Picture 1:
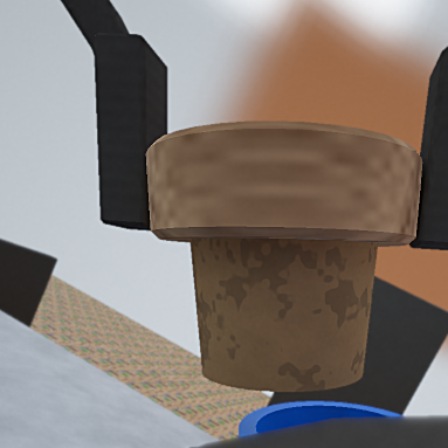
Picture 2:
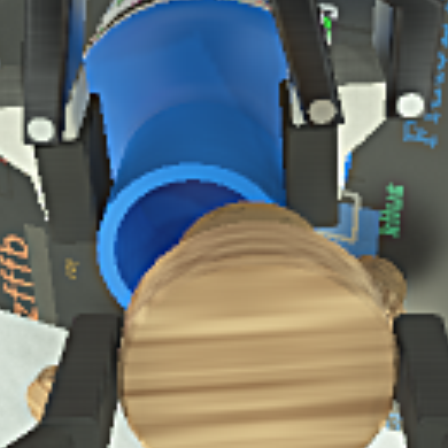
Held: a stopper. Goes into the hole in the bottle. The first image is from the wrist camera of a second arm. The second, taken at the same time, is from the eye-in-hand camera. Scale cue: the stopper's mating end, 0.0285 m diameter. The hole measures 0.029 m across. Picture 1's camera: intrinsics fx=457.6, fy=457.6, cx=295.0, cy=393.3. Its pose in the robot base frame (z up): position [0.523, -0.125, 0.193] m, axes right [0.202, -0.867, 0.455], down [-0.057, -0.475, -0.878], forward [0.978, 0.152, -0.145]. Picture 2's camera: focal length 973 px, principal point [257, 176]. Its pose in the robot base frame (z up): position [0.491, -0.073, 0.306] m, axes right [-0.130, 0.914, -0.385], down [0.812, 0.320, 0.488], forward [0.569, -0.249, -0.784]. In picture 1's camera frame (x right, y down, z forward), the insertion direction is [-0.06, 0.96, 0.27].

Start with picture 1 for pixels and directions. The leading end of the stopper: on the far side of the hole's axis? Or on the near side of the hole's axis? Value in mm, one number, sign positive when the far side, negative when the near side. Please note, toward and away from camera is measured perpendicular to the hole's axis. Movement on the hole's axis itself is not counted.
-1.3

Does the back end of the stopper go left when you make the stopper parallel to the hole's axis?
No

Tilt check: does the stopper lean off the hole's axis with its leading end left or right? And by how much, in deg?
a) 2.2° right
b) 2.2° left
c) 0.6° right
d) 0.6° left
a

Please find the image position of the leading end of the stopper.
[282, 370]

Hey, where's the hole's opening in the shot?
[337, 429]

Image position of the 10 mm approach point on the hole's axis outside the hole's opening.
[342, 374]

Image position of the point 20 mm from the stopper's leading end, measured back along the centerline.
[284, 246]

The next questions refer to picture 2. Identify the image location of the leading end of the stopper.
[250, 272]

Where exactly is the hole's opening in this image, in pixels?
[194, 252]

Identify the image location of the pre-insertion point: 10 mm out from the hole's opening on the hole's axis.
[191, 280]

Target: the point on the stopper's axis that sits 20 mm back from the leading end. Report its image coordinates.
[255, 336]

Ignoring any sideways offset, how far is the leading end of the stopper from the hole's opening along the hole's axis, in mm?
10.4 mm

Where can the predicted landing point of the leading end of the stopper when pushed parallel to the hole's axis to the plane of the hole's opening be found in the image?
[250, 244]

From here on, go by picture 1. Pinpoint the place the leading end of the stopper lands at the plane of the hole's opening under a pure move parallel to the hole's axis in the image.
[279, 428]
